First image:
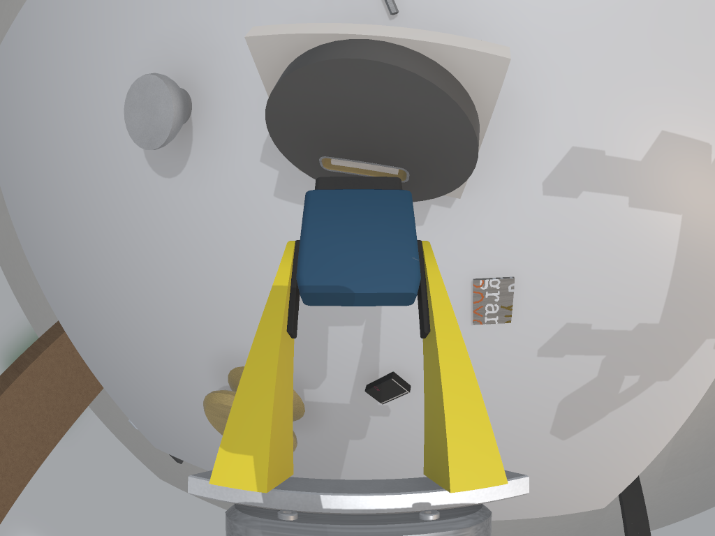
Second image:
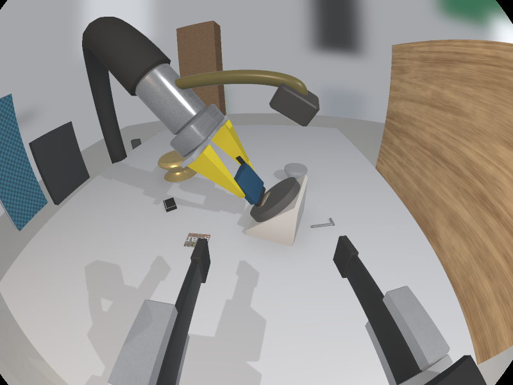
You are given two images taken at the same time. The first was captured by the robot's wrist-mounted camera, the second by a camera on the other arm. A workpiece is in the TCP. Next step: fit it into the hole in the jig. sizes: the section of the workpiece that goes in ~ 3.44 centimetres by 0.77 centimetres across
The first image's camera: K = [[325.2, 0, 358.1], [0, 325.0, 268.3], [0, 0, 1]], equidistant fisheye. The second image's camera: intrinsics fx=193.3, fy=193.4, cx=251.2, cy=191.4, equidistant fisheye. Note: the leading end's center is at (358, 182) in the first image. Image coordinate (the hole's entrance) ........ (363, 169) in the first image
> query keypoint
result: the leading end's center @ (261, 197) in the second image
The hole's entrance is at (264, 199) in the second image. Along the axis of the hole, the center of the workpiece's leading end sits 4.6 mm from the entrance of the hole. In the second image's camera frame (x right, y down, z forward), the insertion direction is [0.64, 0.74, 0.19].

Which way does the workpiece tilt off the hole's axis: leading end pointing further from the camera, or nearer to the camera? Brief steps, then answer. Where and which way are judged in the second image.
If it were straight, the workpiece would be seen about 76° from end-on
It's seen about 58° from end-on
Its tail end leans 76 - 58 = 18° nearer to the camera, so its leading end points further from the camera
Answer: further

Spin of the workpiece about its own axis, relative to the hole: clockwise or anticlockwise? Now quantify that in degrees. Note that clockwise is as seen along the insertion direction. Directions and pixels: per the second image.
3° clockwise

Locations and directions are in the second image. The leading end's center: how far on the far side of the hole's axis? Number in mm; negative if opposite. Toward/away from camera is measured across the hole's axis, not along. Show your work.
The second image: leading end at (261, 197), hole at (264, 199)
The first image: leading end at (358, 182), hole at (363, 169)
Let g be the gap along the axis, d the offset away from the second image's camera, and s the offset to the right in the second image
s ≈ -2.1 mm
In the second image it looks 5.2 mm out along the axis: 0.96 g + 0.26 d = 5.2
In the first image it looks -0.4 mm across the axis (right is positive): -0.64 d - 0.77 s = -0.4
Solving: g = 4.6 mm, d = 3.2 mm
Answer: 3.2
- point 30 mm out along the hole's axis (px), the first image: (344, 236)
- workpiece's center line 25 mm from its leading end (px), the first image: (358, 233)
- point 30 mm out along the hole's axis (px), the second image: (251, 183)
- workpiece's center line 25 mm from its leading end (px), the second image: (250, 185)
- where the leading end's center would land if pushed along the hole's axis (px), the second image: (263, 199)
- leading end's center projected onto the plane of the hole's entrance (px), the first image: (361, 173)

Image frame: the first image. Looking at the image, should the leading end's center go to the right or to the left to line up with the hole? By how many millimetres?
0.4 mm right

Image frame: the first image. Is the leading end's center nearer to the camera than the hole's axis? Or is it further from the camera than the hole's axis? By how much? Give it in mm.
3.7 mm further

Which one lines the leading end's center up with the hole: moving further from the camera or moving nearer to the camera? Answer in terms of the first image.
nearer
